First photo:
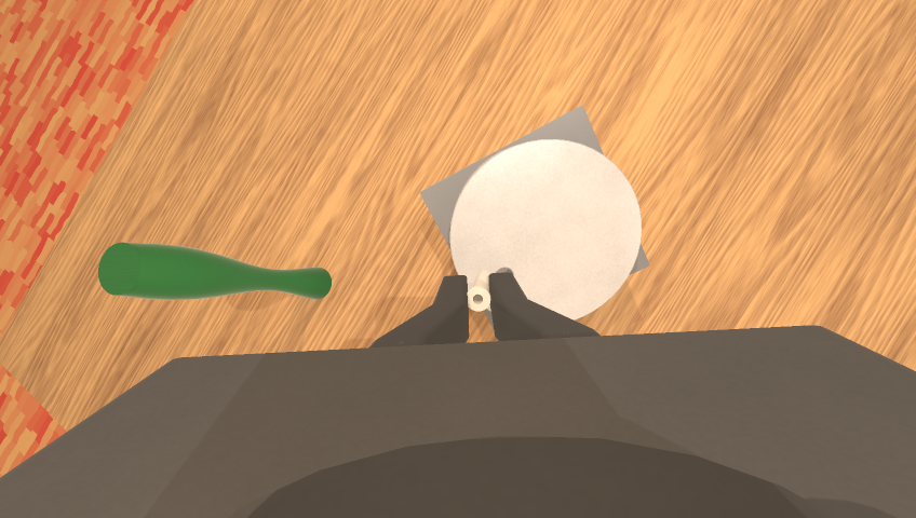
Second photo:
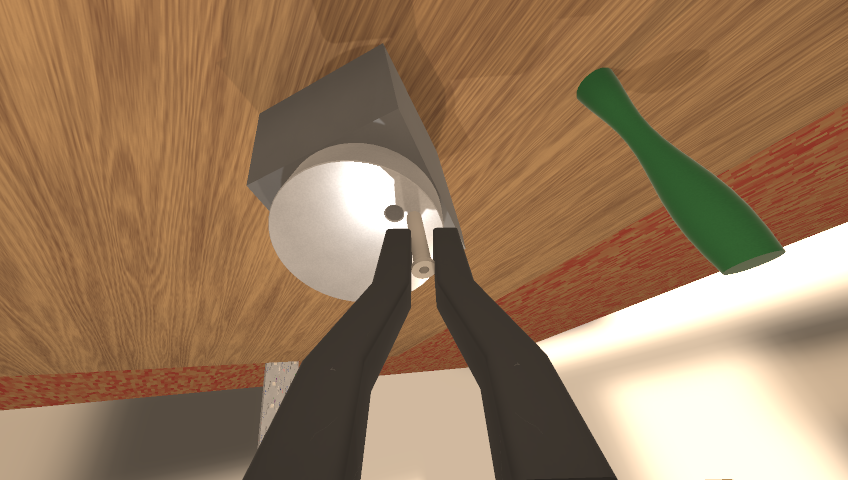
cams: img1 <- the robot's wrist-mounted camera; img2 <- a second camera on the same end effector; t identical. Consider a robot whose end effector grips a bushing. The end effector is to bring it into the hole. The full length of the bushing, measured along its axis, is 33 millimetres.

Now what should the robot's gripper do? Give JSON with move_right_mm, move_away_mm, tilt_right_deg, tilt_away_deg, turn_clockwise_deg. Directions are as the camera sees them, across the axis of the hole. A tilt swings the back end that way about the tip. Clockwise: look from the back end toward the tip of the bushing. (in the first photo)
{"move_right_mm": 8.7, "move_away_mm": 2.3, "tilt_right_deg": 6, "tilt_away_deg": 5, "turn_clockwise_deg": 0}

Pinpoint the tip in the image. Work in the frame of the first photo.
x=485, y=277

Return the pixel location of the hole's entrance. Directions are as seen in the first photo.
x=504, y=276

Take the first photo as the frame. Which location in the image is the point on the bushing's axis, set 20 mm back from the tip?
x=481, y=289

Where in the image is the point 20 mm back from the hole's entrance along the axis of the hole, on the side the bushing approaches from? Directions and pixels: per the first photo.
x=508, y=291

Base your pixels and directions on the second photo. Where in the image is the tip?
x=413, y=217

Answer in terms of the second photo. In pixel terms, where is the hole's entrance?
x=394, y=213

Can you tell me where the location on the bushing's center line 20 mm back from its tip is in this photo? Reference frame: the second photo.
x=419, y=246

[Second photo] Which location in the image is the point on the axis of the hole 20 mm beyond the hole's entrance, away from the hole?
x=391, y=239

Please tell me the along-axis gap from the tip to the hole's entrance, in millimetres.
2

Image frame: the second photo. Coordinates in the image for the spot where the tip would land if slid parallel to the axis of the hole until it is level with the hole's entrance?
x=413, y=214

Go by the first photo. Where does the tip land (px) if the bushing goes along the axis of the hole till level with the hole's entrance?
x=484, y=276
